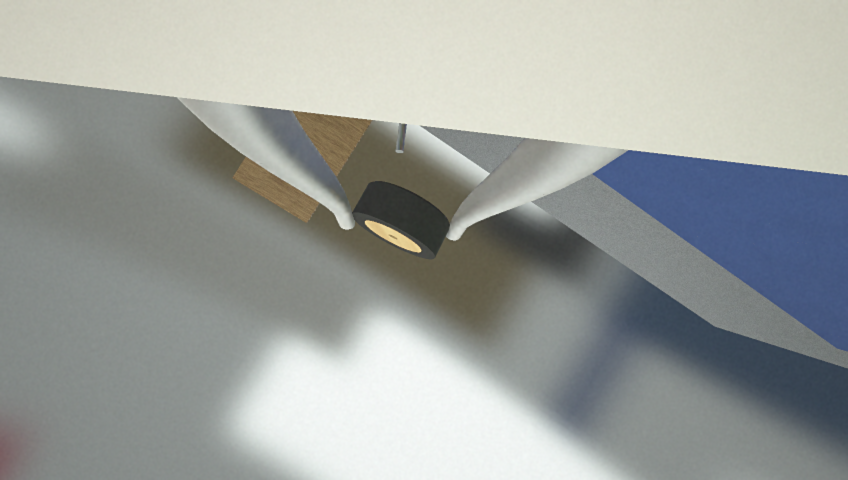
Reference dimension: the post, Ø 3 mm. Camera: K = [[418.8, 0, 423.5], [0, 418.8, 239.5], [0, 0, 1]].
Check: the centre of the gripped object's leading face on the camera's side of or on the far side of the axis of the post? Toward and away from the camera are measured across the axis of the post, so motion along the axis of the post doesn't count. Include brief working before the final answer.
Leading end at (409, 205), post at (399, 151)
Gap along the axis ≈ 24.1 mm
Pushed straight on, it lands at (417, 140)
Its miss has a component of 13.1 px towards the camera
Scale that way ≈ 1.16 px/mm
Offset = 13.1 / 1.16 = 11.3 mm
So: Camera's side

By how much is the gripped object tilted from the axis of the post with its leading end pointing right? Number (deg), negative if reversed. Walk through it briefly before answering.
Leading end at (409, 205)
10 mm back along its center line: (396, 230)
If it were straight, that would be at (406, 233)
The difference has a component of 10.3 px left
At about 2.97 px/mm, that's 10.3 / 2.97 = 3.5 mm
Its tail end leans asin(3.5 / 10) = 20° that way, so its leading end points right
So: 20

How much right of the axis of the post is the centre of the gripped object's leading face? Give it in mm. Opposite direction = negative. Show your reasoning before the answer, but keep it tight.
Leading end at (409, 205), post at (399, 151)
Gap along the axis ≈ 24.1 mm
Pushed straight on, it lands at (417, 140)
Its miss has a component of 16.4 px right
Scale that way ≈ 2.73 px/mm
Offset = 16.4 / 2.73 = 6.0 mm
So: 6.0
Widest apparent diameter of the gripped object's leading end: 92 px
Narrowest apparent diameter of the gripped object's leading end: 25 px
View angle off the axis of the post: 66°
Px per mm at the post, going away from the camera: 1.1
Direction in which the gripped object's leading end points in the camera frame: [0.44, -0.87, 0.22]
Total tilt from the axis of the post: 20°
